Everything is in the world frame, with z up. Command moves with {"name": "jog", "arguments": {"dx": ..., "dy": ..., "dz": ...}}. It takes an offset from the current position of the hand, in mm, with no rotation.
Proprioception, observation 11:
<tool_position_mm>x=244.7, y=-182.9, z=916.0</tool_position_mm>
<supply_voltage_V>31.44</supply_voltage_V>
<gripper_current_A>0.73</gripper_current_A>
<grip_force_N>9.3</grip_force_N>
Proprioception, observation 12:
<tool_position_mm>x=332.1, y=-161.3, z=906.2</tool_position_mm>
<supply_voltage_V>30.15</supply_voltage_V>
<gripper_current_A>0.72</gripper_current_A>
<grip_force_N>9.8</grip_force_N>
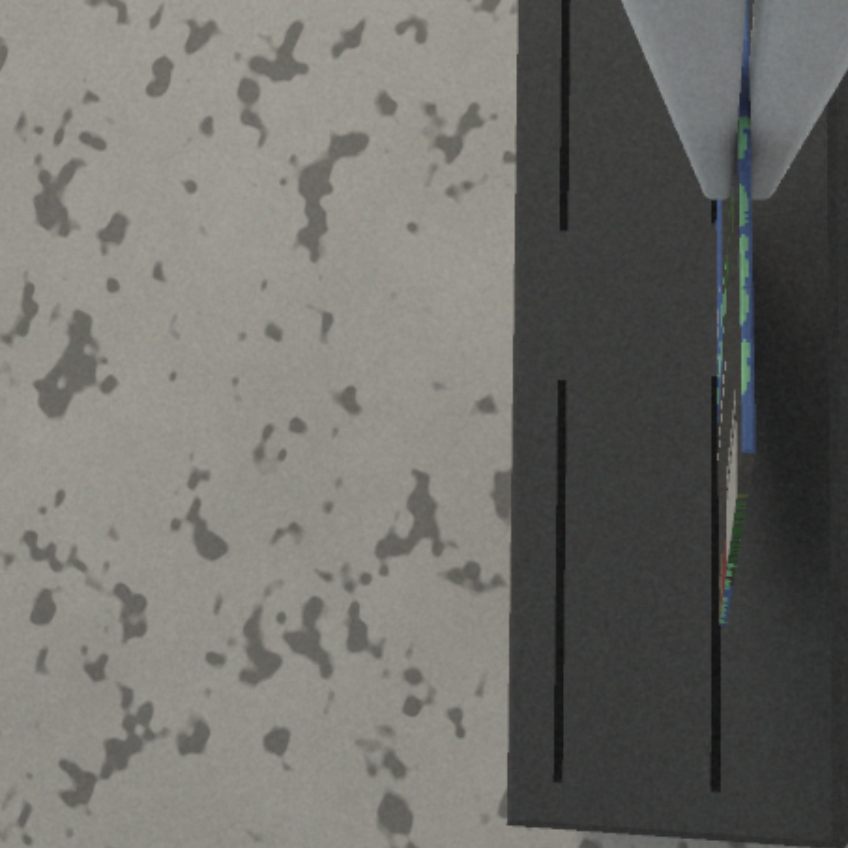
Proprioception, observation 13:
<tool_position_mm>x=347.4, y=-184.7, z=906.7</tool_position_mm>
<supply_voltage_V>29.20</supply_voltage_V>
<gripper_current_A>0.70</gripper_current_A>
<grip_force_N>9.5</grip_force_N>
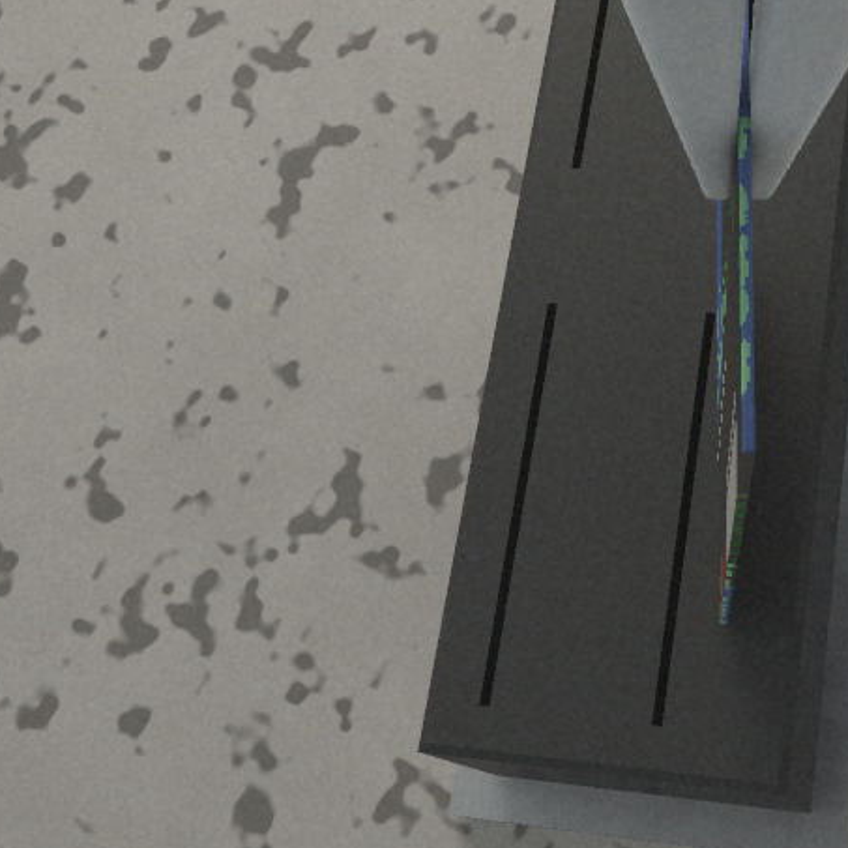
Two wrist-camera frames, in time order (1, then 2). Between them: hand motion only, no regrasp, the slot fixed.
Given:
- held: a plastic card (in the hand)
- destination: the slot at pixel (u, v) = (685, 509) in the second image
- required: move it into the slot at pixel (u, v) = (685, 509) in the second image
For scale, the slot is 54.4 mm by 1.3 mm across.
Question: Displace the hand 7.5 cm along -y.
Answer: {"name": "jog", "arguments": {"dx": 0.0, "dy": -75.0, "dz": 0.0}}

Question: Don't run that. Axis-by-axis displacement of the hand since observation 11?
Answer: x=102.7, y=-1.8, z=-9.3
